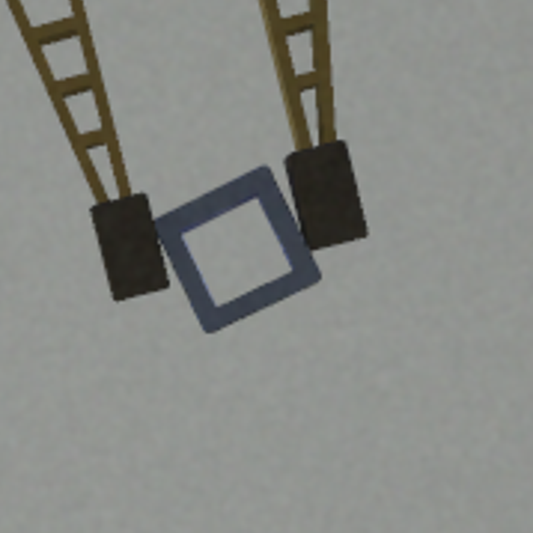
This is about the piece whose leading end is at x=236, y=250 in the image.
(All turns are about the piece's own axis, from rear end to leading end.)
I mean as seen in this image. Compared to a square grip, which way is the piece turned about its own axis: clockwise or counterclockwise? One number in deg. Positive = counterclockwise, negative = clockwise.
11
